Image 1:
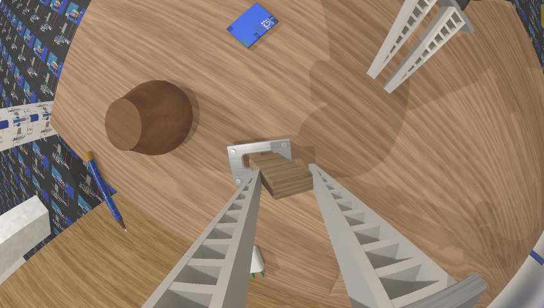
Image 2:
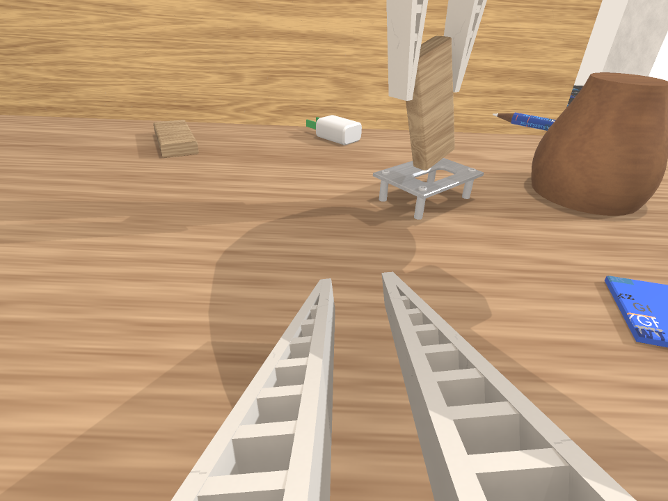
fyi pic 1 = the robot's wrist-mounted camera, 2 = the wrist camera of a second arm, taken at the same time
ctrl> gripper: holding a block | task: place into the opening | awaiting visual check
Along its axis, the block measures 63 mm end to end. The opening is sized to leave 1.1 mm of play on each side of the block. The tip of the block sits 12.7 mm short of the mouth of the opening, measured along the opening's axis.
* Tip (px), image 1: [264, 161]
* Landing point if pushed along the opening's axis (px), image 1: [265, 157]
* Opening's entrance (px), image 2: [435, 173]
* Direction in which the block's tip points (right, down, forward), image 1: [-0.31, -0.21, 0.93]
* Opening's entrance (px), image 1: [258, 160]
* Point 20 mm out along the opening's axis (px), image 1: [256, 166]
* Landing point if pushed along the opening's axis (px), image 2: [430, 177]
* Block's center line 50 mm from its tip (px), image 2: [428, 73]
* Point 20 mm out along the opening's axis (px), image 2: [440, 142]

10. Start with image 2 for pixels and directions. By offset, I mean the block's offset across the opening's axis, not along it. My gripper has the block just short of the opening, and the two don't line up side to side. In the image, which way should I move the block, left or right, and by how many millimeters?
Right, 2.2 mm

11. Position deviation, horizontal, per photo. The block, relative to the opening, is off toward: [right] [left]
Left
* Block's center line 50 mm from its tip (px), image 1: [286, 179]

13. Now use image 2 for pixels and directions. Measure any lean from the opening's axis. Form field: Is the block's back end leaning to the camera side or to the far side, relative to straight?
The back end leans 15° to the camera side.

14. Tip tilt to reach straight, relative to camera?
15° toward the camera.

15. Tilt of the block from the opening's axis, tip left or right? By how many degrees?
Right, 12 degrees

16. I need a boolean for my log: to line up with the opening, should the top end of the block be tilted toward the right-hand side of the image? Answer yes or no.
yes

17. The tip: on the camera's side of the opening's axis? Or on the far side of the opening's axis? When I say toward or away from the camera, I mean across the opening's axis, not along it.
Camera's side

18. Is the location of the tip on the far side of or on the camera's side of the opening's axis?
Camera's side
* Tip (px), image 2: [434, 157]
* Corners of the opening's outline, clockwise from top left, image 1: [242, 155], [273, 151], [275, 164], [244, 168]
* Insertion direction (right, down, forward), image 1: [0.02, -0.25, 0.97]

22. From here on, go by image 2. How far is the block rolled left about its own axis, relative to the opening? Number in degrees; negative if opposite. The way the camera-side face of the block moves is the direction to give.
1
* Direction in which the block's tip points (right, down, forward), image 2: [0.23, 0.69, 0.69]

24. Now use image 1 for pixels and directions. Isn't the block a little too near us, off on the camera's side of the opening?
Yes

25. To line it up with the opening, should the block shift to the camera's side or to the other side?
the other side
